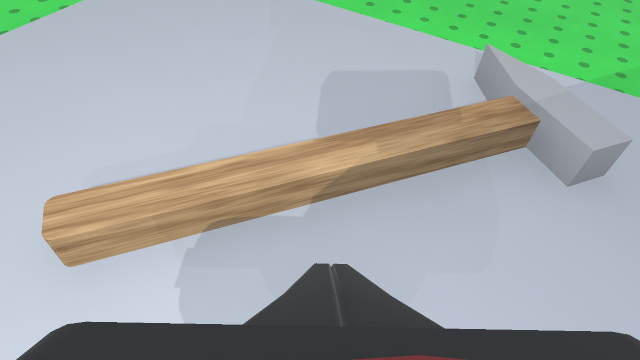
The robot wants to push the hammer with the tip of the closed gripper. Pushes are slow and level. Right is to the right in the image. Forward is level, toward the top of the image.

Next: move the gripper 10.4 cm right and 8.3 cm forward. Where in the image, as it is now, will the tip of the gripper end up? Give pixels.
(533, 131)

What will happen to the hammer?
It slides along with almost no turn.

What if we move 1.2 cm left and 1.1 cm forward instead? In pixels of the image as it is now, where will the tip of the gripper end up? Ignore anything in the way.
(299, 243)
